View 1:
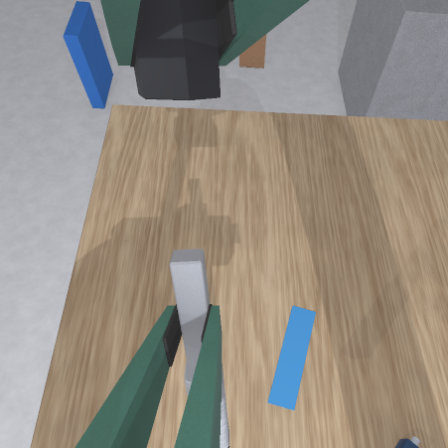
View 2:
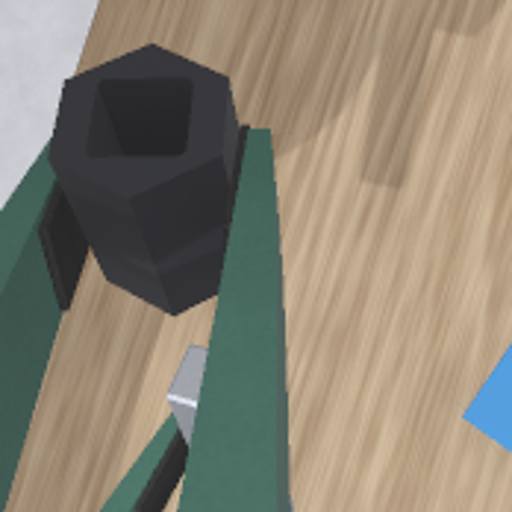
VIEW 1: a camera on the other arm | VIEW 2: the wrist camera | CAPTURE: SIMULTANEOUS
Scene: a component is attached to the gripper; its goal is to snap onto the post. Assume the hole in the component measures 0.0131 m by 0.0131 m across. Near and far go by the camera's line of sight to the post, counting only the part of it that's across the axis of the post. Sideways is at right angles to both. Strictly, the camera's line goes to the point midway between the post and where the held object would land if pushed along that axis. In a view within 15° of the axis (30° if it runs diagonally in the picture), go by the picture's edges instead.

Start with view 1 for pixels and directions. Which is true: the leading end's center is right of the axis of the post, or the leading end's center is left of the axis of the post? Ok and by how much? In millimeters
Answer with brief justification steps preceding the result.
Leading end at (179, 96), post at (186, 255)
Gap along the axis ≈ 54.1 mm
Pushed straight on, it lands at (199, 255)
Its miss has a component of 12.1 px right
Scale that way ≈ 2.56 px/mm
Offset = 12.1 / 2.56 = 4.7 mm
Answer: right, 4.7 mm
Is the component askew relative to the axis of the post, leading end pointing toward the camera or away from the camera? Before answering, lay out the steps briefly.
If it were straight, the component would be seen about 87° from end-on
It's seen about 86° from end-on
Its tail end leans 87 - 86 = 1° toward the camera, so its leading end points away from the camera
Answer: away
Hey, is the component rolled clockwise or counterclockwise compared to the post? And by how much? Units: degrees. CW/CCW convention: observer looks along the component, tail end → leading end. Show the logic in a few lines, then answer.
Across its leading end, its midline runs from (141, 97) to (214, 96)
Matched to the post, that would run from (141, 96) to (216, 97)
So it's rolled about 18° counterclockwise
Answer: counterclockwise, 18°
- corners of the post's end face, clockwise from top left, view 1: (174, 249), (201, 248), (200, 260), (171, 262)
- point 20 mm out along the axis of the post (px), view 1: (179, 205)
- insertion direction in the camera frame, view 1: [0.00, 0.83, 0.56]
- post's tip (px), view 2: (205, 376)
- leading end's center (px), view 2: (182, 243)
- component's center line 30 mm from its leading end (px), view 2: (146, 133)
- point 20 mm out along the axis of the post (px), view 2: (189, 331)
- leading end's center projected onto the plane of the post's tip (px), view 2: (226, 384)
